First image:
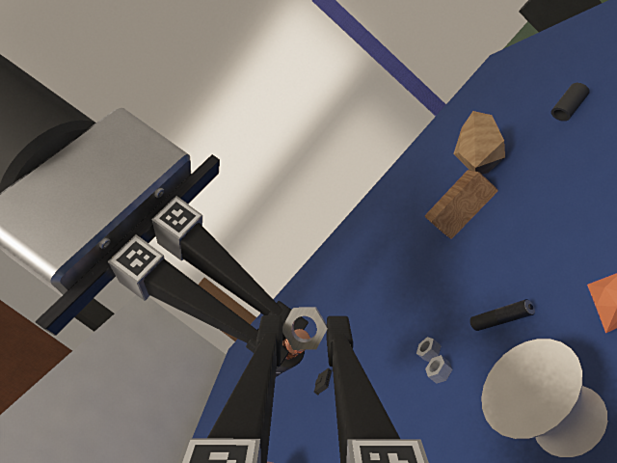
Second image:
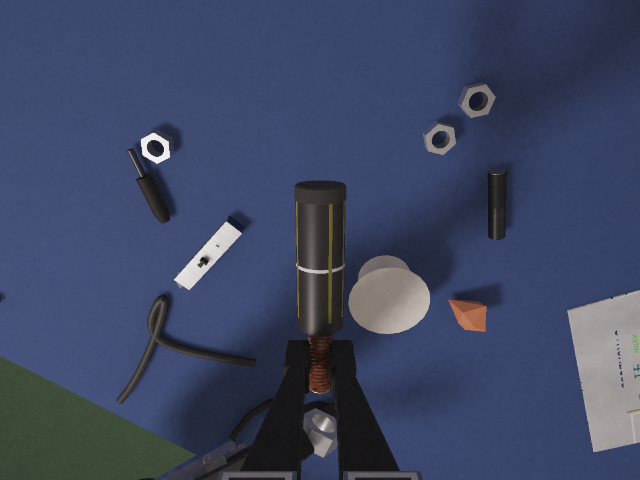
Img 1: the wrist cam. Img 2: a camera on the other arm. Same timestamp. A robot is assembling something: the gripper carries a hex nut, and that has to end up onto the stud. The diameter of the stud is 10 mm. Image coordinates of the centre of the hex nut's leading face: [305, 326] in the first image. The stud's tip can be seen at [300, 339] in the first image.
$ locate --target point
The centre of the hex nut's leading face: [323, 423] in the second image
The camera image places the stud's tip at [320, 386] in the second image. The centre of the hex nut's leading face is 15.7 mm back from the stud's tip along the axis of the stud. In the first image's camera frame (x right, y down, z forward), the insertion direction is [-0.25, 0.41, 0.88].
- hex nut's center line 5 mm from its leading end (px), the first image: [304, 328]
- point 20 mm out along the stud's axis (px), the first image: [311, 331]
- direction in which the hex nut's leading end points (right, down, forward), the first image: [0.07, 0.12, 0.99]
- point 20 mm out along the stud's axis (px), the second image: [320, 427]
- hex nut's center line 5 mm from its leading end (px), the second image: [318, 433]
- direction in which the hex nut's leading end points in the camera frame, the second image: [0.43, -0.89, -0.18]
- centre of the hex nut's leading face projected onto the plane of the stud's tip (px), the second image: [323, 390]
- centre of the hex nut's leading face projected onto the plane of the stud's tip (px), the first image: [297, 333]
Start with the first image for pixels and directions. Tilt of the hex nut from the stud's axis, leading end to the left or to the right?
right
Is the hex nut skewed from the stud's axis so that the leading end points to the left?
no
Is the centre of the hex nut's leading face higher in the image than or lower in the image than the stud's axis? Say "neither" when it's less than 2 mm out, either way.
higher
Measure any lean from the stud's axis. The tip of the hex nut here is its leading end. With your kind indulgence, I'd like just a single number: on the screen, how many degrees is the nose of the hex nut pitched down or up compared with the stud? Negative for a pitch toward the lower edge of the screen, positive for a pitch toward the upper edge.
+18°
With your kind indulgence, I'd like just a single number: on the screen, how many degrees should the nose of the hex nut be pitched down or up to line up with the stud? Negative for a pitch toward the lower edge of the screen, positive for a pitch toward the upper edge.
-18°
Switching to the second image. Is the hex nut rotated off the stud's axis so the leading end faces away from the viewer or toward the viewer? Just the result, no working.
away
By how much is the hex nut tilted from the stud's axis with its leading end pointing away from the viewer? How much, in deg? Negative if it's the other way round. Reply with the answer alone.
5
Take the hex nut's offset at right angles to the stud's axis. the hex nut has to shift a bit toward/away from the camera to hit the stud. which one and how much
away, 2.7 mm
